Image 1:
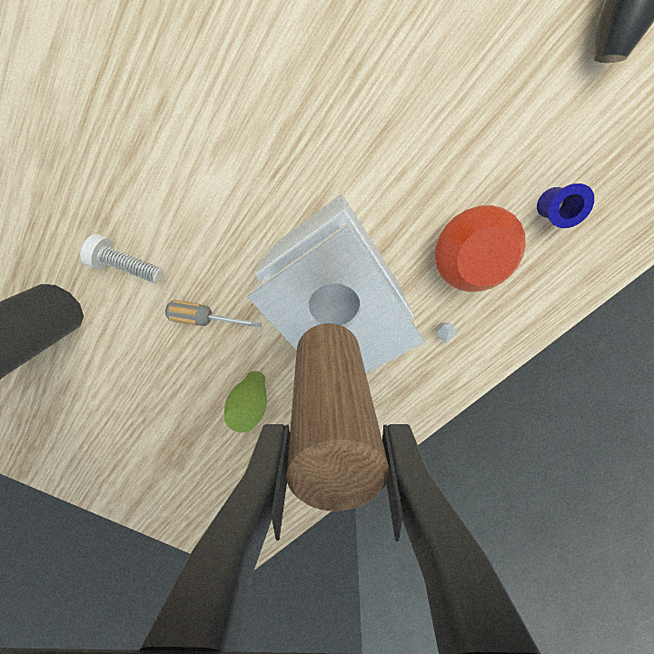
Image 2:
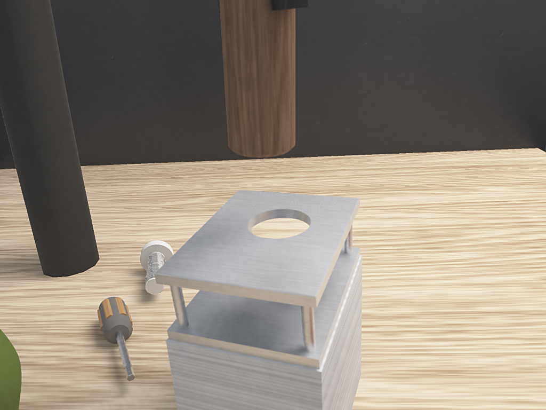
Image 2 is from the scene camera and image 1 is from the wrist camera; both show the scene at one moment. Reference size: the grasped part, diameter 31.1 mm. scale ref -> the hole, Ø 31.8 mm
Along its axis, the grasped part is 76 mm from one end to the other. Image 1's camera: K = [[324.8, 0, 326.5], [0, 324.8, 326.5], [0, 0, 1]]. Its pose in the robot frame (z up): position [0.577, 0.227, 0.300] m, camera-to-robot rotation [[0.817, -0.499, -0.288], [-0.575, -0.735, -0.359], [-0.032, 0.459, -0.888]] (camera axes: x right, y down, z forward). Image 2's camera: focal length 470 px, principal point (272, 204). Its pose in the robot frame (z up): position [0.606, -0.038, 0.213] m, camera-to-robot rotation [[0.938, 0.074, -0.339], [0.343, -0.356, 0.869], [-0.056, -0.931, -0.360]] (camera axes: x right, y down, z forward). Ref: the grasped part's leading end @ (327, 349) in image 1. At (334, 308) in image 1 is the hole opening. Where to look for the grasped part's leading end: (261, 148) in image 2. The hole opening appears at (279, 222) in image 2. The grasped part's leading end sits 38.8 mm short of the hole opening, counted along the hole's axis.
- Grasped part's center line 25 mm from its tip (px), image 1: (330, 379)
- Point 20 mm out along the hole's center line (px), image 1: (335, 324)
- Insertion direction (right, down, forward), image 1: [-0.01, -0.51, 0.86]
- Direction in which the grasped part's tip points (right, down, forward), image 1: [-0.04, -0.46, 0.89]
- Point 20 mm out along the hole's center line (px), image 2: (275, 185)
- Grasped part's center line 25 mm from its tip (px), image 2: (260, 94)
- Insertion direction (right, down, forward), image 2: [0.08, 0.90, 0.42]
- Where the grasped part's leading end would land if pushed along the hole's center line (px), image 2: (269, 222)
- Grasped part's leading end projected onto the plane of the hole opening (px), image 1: (327, 312)
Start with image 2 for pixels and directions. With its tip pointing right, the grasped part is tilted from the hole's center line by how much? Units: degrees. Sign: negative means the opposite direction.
-4
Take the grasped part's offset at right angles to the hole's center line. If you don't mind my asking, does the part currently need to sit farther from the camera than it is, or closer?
closer
